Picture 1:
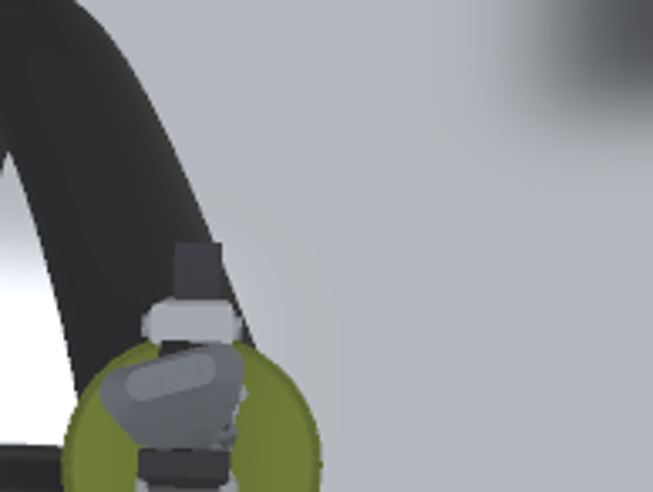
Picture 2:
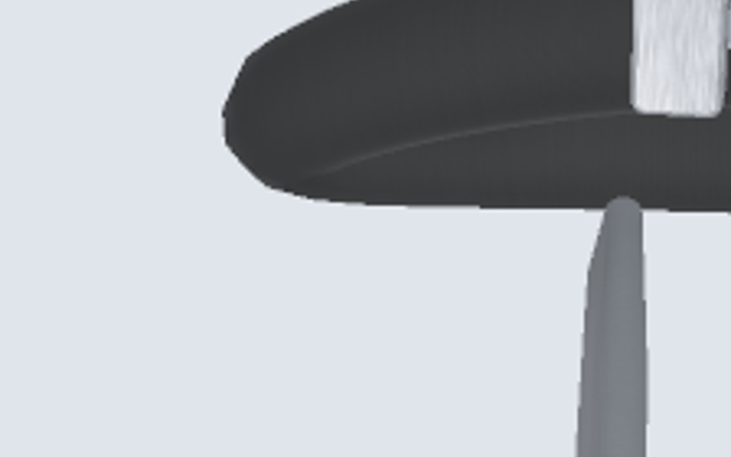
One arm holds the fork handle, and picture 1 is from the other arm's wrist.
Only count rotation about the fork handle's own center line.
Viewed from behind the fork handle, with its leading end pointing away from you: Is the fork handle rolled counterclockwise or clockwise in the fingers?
clockwise
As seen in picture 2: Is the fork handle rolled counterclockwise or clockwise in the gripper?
clockwise
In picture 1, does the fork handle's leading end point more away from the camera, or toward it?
toward
